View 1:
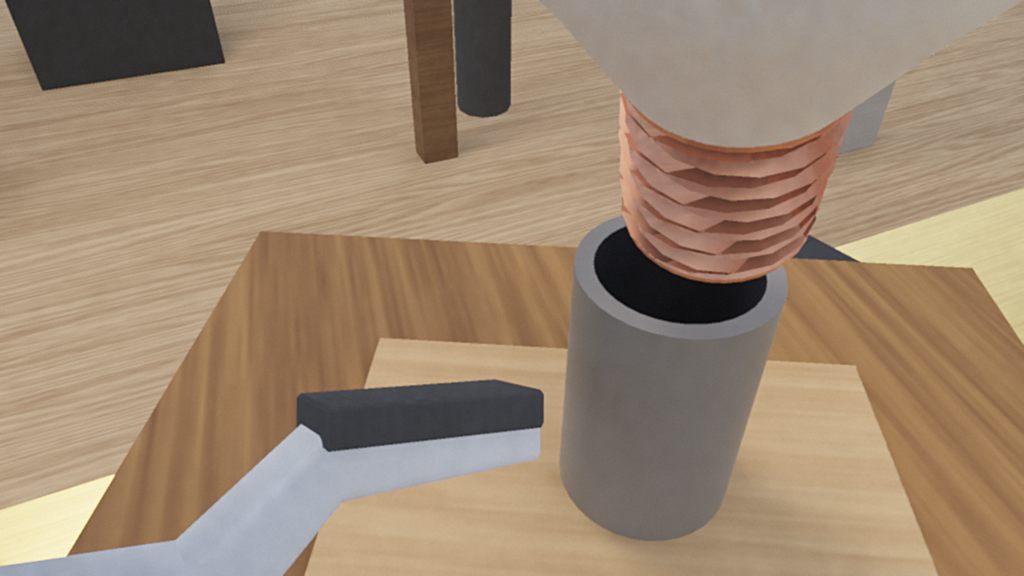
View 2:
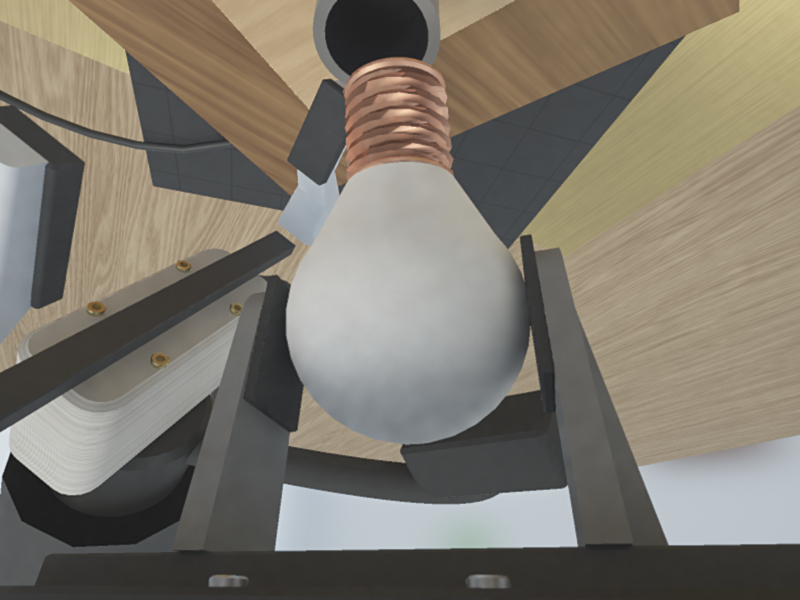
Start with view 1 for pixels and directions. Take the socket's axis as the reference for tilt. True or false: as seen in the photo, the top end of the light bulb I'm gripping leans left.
True
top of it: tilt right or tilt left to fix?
right
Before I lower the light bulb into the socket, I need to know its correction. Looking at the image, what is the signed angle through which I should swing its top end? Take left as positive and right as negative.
-2°
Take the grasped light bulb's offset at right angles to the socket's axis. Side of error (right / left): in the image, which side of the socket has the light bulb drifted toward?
Right
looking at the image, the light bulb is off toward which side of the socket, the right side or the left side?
the right side
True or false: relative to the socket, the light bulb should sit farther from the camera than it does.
True
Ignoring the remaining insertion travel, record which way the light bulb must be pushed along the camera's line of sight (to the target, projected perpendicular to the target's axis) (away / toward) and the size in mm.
Away, 5 mm
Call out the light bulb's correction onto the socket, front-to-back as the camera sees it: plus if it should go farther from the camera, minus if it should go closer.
+5 mm
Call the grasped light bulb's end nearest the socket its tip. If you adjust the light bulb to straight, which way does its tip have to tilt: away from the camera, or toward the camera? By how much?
Toward the camera, 19 degrees
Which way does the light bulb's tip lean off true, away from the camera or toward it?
Away
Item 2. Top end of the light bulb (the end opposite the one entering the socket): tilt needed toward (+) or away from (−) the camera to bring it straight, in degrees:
-19°
